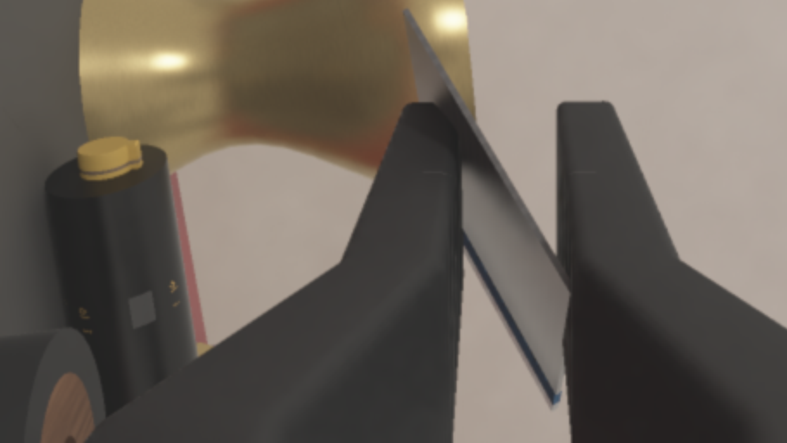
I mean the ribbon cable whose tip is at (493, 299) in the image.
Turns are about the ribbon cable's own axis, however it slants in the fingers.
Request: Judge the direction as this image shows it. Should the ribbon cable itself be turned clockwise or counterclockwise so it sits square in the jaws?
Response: Clockwise
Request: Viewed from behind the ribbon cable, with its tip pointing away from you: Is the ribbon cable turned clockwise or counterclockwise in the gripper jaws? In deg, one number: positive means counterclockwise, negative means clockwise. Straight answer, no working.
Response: 29
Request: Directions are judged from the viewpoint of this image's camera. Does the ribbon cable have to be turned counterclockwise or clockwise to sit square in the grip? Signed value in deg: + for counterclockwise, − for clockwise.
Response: -29
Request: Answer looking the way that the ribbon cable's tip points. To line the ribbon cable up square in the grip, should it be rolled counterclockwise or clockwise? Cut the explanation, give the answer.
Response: Clockwise
